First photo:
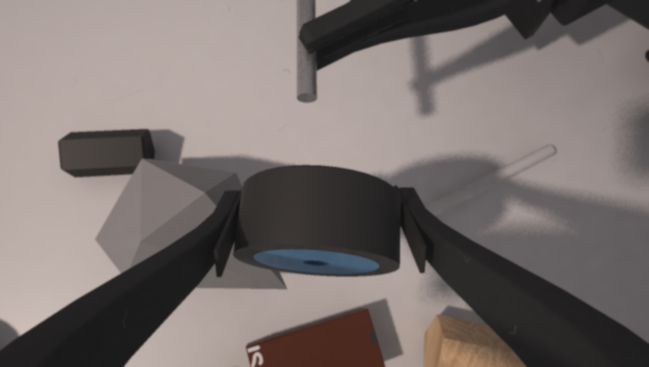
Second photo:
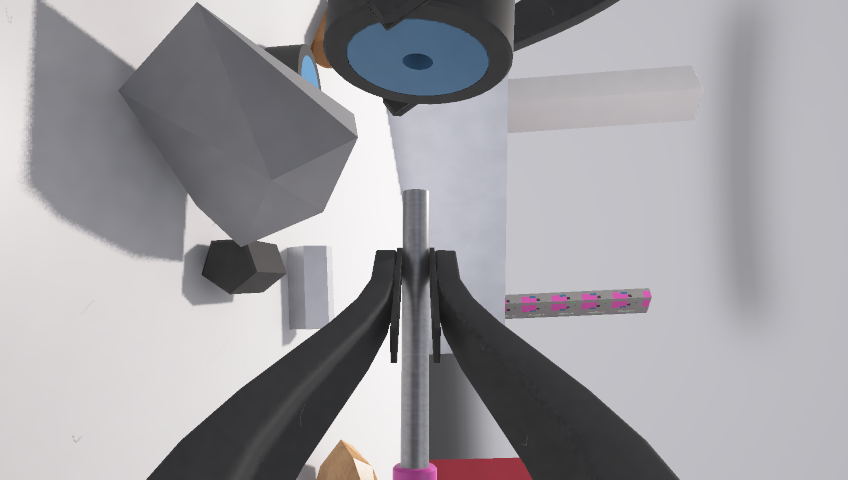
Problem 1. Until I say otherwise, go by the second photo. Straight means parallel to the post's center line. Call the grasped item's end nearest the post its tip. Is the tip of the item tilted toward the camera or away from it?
toward

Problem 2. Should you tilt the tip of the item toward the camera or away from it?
away

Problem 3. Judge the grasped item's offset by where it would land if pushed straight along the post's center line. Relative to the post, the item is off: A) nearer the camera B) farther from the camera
A

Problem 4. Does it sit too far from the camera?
No.

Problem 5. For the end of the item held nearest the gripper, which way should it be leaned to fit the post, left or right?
left

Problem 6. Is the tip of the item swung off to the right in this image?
No.
